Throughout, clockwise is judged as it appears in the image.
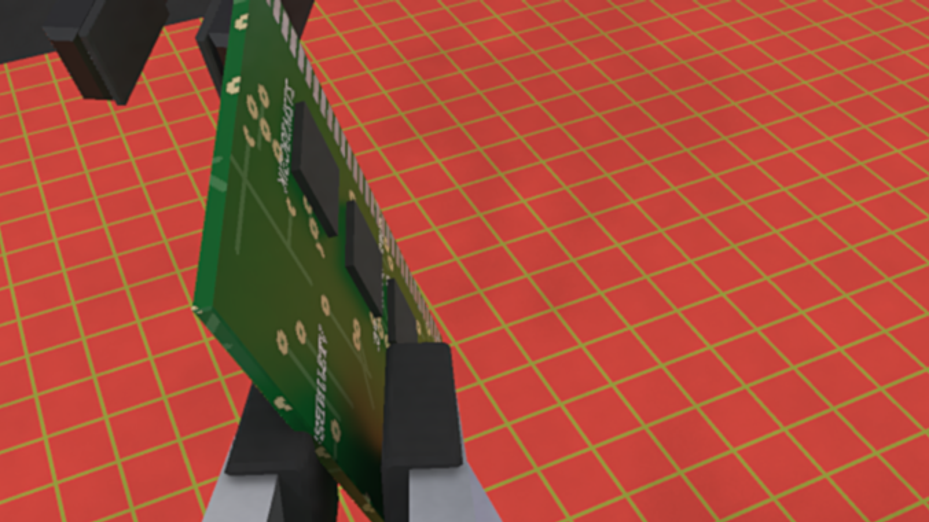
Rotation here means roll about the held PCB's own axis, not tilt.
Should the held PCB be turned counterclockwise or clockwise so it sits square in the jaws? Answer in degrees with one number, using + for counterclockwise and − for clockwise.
-16

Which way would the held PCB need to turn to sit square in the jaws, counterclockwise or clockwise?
Clockwise
